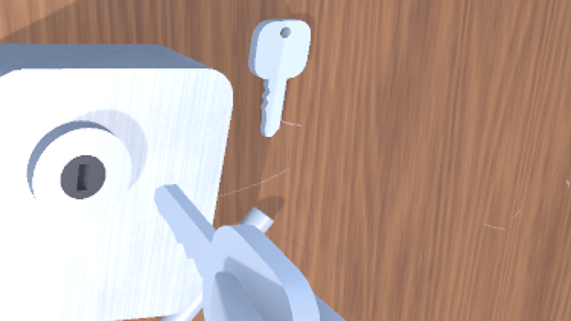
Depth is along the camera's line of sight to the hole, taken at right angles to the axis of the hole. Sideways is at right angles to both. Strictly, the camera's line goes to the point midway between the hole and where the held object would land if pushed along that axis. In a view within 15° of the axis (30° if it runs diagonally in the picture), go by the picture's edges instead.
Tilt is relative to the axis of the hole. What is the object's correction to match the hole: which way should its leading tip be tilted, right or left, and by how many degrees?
Left, 5.3 degrees
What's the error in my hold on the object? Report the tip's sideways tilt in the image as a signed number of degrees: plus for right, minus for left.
5.3°
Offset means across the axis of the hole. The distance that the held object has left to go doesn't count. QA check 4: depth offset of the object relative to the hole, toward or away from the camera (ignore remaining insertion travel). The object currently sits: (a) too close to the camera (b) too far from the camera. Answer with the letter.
a
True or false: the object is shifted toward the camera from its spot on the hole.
True
